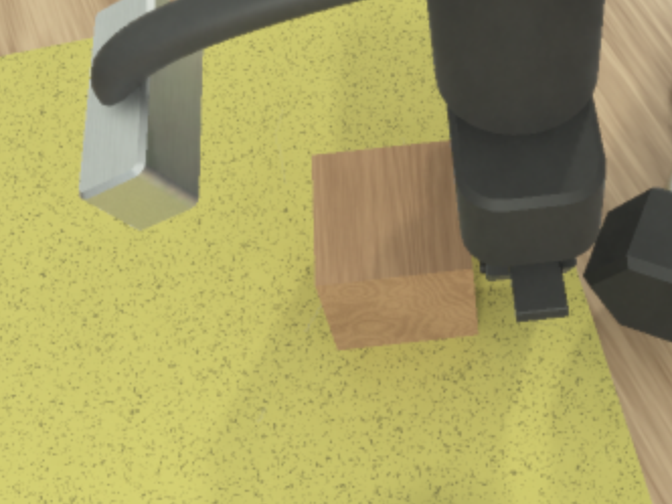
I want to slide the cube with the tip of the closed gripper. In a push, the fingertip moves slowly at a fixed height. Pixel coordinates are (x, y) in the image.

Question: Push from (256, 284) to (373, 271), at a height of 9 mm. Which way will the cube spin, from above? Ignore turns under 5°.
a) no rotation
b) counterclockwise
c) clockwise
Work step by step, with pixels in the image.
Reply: In the image, it goes mostly right.
The center of mass is at (396, 246). Projected to the push's height, it's at (401, 268).
The push's line passes through the center of mass.
Pushing right, through the center of mass, slides it with almost no turn.
Answer: a
